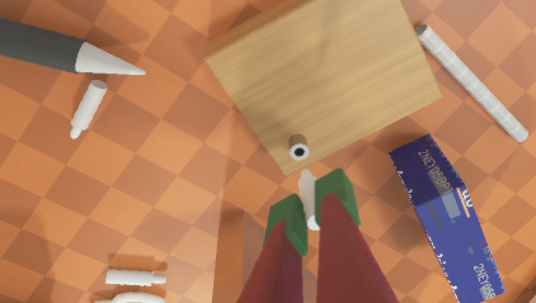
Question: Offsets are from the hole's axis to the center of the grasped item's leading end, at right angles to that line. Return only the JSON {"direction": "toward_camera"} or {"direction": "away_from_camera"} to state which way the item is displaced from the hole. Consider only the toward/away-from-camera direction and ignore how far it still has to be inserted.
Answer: {"direction": "away_from_camera"}
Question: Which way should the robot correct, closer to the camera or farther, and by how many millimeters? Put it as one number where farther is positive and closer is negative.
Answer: -1.2 mm
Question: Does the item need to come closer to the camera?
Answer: Yes.
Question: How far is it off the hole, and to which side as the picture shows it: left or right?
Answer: 0.8 mm to the right
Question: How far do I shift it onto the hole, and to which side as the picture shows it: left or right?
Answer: 0.8 mm to the left
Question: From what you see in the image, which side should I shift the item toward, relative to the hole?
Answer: The left
